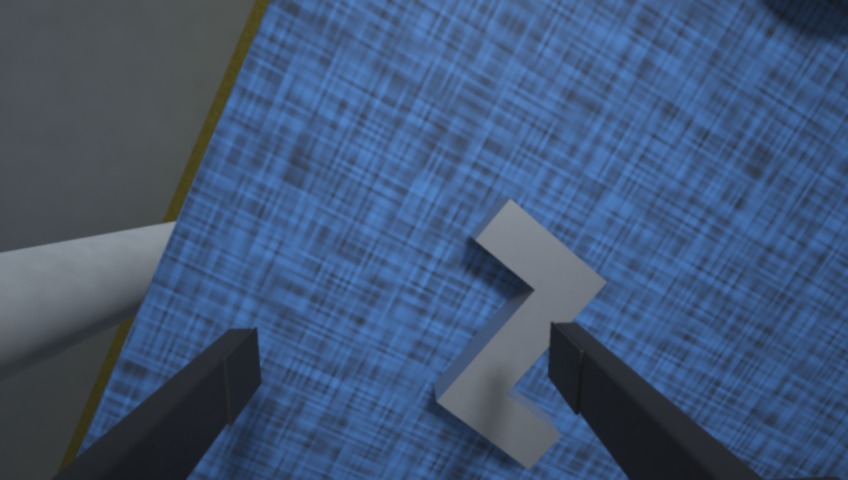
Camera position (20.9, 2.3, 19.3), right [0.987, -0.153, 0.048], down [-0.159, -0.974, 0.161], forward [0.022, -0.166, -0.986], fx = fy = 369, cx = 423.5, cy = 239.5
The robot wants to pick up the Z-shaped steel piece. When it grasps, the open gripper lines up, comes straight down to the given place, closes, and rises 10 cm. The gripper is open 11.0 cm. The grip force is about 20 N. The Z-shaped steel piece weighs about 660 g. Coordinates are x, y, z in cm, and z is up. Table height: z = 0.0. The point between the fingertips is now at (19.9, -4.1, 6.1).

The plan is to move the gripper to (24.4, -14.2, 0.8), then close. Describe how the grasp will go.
It slips out as the fingers close.

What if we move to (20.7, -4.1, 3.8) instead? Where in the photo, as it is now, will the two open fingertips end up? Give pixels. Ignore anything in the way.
(297, 327) and (545, 323)

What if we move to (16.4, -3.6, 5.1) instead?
(179, 346) and (454, 340)

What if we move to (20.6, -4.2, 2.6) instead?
(304, 321) and (535, 317)

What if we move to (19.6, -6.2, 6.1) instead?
(263, 407) and (545, 399)

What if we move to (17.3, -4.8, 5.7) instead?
(200, 380) and (482, 373)

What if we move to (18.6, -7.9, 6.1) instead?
(248, 450) and (526, 441)

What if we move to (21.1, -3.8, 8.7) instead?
(264, 380) and (616, 371)
